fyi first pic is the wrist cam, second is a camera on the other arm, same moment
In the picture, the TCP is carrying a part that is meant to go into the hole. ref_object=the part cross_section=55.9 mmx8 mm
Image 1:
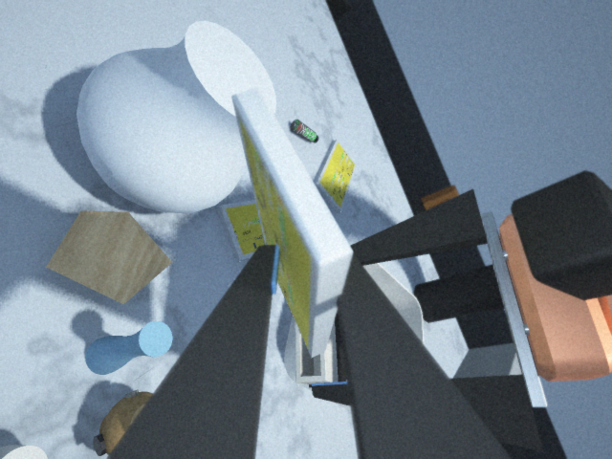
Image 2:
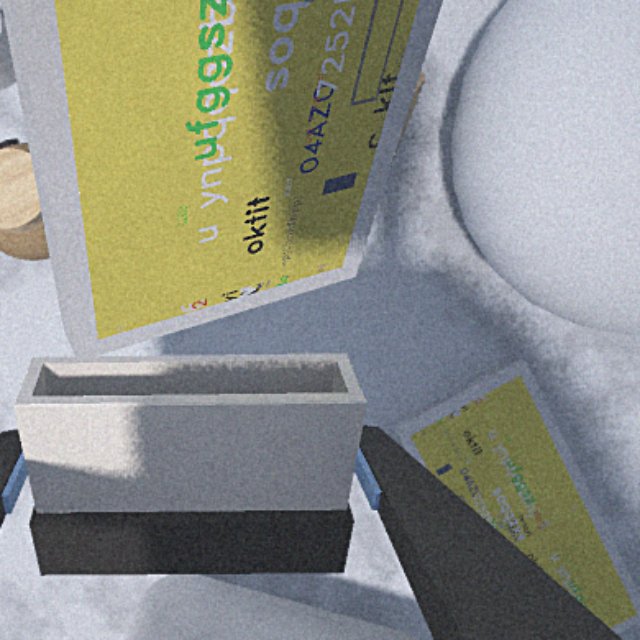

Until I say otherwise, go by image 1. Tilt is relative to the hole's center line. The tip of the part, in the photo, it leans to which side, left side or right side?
left
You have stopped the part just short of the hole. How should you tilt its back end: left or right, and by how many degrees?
Left, 17°
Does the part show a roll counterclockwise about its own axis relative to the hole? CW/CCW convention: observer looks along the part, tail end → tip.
Yes
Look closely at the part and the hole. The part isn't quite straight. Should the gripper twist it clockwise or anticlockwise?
clockwise
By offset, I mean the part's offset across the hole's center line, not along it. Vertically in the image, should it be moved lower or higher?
Lower
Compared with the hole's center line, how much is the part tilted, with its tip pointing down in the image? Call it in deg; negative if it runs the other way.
3
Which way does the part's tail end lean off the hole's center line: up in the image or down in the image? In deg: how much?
3° up
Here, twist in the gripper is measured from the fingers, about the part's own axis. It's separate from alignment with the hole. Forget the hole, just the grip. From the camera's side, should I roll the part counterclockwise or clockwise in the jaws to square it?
clockwise
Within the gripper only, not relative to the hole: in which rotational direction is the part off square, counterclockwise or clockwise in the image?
Counterclockwise
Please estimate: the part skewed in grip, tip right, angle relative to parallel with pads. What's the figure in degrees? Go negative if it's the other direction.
0
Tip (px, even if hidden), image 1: (296, 306)
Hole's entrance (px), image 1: (309, 320)
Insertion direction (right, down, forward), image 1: [0.30, 0.41, 0.86]
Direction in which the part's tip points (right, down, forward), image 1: [0.00, 0.47, 0.88]
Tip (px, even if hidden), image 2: (215, 306)
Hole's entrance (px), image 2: (189, 377)
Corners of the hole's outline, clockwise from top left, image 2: (42, 363), (336, 359), (348, 392), (31, 396)
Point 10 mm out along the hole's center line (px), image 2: (188, 332)
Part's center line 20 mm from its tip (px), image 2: (223, 217)
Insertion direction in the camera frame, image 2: [0.02, 0.82, 0.58]
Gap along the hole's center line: 13.7 mm
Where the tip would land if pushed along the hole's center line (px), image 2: (214, 368)
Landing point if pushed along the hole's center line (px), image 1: (303, 312)
